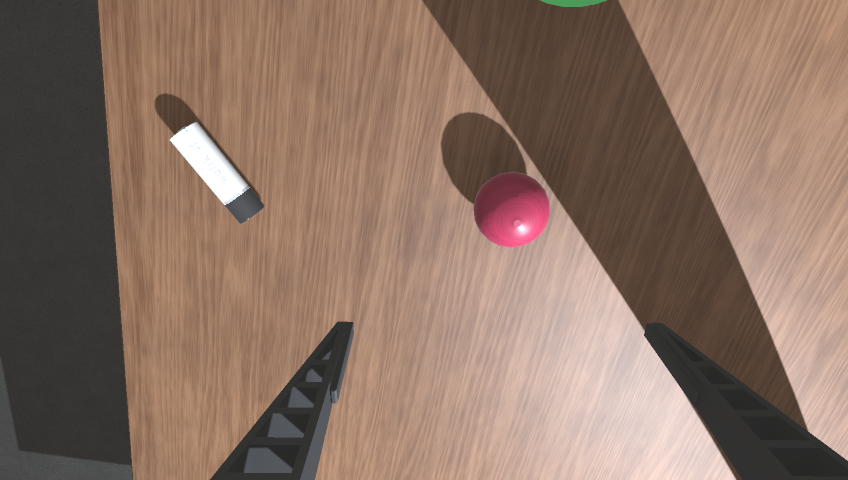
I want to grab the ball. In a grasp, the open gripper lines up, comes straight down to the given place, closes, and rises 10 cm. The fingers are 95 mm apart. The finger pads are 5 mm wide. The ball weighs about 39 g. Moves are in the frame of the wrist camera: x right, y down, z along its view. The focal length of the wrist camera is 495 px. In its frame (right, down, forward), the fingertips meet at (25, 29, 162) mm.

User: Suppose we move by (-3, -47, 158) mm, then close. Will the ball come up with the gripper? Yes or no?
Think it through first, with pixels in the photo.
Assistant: Open fingertips: (384, 212) and (531, 212)
Their height above the table: 35 mm
Way in: a finger hits the ball at (534, 222).
Answer: No

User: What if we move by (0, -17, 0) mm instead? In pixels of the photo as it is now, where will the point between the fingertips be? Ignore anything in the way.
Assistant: (498, 277)

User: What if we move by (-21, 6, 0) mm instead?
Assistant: (433, 345)

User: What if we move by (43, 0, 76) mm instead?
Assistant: (564, 300)

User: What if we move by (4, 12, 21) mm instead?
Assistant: (502, 350)
